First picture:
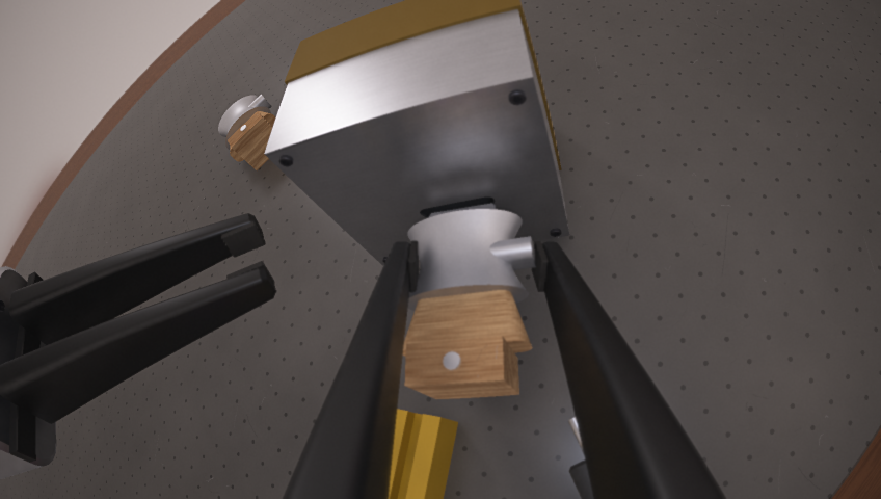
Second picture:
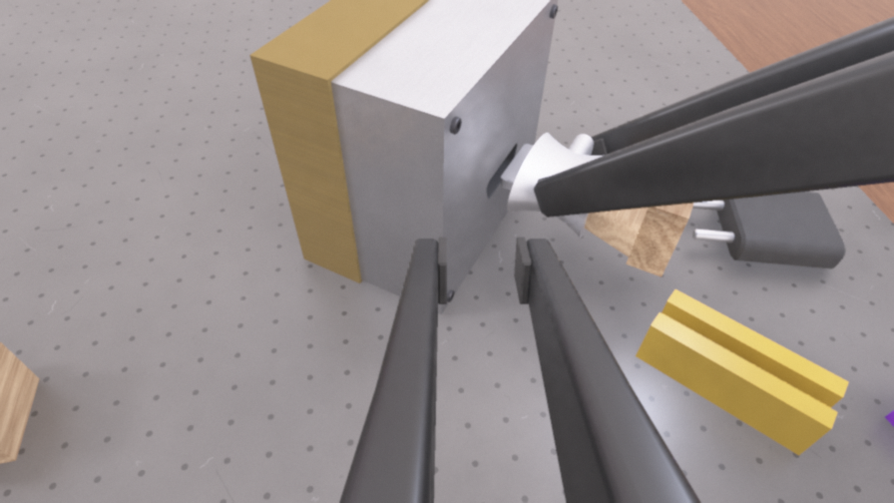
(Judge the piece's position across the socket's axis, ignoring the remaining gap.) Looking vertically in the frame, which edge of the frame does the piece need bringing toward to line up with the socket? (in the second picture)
The bottom edge
